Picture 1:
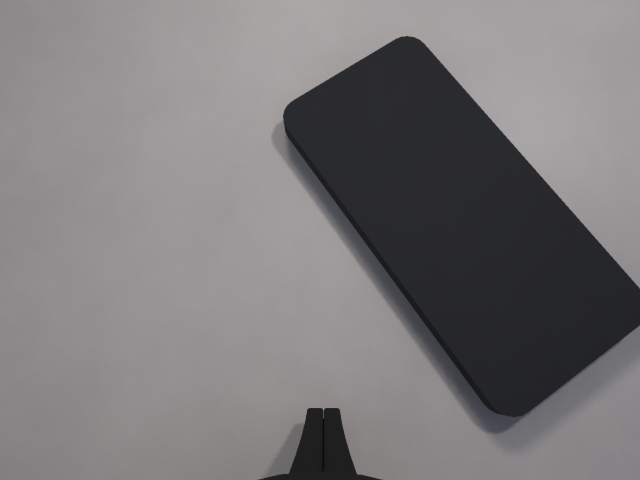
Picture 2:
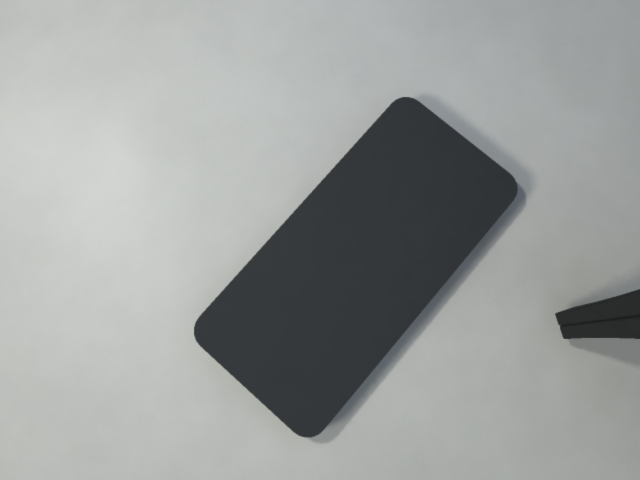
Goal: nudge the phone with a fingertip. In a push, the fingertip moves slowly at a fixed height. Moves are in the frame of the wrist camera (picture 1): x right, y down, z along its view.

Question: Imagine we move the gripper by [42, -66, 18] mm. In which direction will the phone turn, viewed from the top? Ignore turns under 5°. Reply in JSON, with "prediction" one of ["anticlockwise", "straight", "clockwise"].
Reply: {"prediction": "straight"}

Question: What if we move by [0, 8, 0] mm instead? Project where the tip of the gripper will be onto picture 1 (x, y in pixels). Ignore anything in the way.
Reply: [323, 446]

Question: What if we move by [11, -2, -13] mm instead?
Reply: [358, 435]
